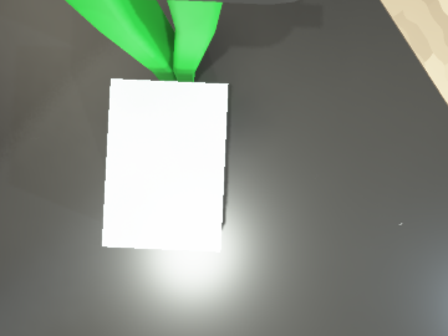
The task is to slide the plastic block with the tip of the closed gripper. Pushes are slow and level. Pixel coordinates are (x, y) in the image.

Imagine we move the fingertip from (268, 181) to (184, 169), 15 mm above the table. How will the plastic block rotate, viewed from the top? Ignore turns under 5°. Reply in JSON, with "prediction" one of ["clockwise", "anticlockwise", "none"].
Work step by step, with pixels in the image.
In the image, it goes mostly left.
The center of mass is at (171, 167).
The push's line passes through the center of mass.
Pushing left, through the center of mass, slides it with almost no turn.
Answer: {"prediction": "none"}
